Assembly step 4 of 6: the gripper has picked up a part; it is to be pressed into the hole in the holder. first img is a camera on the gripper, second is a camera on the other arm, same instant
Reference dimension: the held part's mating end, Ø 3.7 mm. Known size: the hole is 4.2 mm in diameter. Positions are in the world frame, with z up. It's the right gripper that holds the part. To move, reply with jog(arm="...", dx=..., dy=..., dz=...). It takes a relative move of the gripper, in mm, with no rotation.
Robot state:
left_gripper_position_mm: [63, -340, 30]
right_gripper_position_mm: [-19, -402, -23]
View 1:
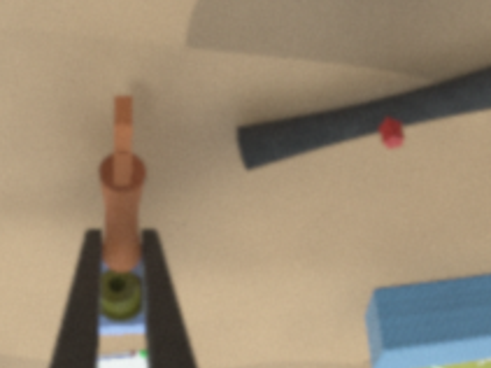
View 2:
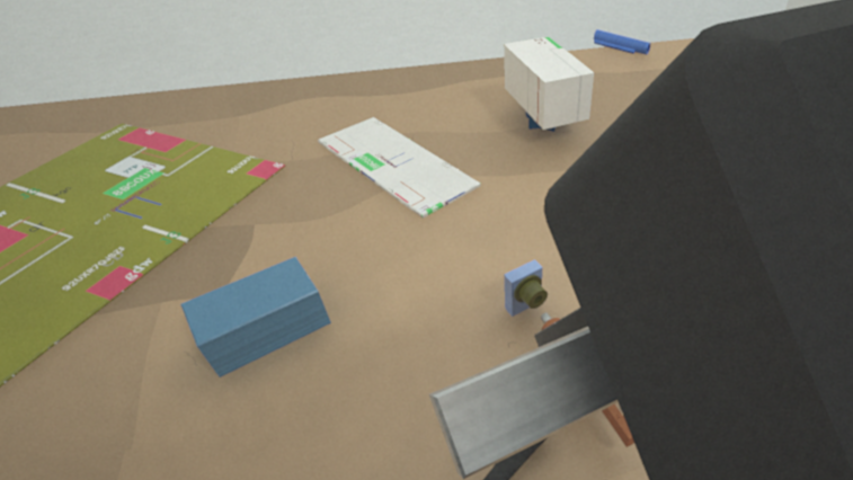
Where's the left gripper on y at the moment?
-340
